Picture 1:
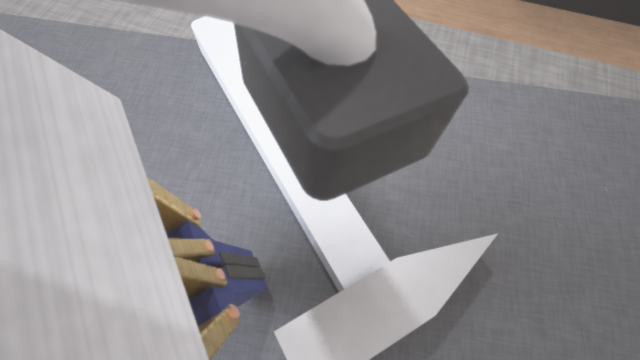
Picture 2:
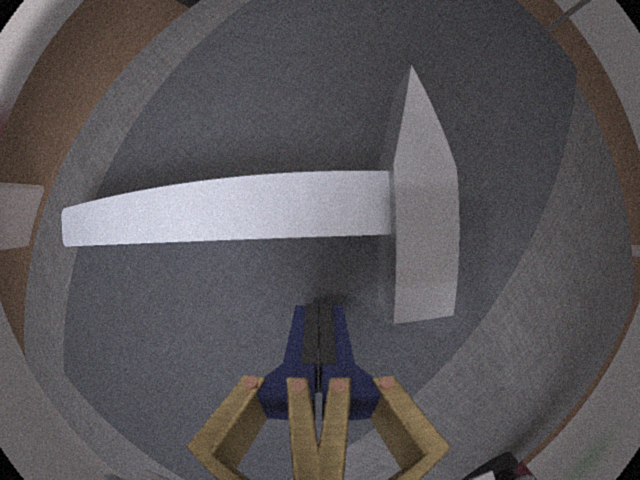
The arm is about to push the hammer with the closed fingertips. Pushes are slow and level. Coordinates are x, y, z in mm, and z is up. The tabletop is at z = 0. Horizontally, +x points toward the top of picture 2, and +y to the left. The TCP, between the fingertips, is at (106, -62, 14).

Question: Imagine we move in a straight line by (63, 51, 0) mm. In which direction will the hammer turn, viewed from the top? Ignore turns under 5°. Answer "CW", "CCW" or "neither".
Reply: CW

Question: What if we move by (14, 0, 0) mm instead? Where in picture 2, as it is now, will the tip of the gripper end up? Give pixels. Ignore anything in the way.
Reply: (319, 294)

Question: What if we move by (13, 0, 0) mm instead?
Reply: (319, 295)
